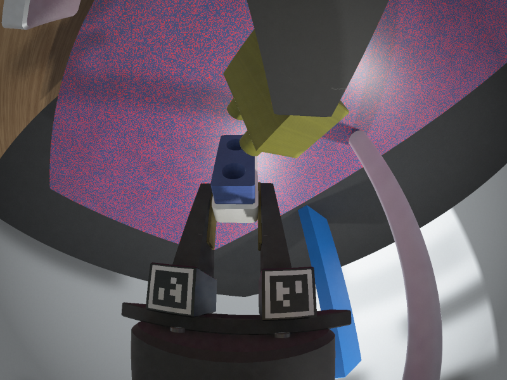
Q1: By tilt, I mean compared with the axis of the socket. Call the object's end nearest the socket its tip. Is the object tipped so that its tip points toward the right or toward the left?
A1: Its tip points toward the left.
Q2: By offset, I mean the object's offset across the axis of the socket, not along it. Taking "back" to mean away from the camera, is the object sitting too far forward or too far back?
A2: too far forward
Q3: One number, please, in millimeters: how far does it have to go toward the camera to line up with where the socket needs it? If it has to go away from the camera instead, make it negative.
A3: -1.7 mm
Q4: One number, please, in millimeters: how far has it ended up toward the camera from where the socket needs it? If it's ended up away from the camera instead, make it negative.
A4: +1.7 mm
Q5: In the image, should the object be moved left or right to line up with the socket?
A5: Left
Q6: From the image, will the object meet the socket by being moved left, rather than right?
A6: Yes
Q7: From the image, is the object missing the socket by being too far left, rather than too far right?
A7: No
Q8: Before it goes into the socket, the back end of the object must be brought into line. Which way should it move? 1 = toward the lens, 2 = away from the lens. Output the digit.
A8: 2
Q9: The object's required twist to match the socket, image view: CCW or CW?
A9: CW
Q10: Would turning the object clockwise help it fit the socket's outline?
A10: Yes.
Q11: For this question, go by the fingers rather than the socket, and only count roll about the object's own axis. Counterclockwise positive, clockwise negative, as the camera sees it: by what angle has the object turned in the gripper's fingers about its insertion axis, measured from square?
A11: 25°
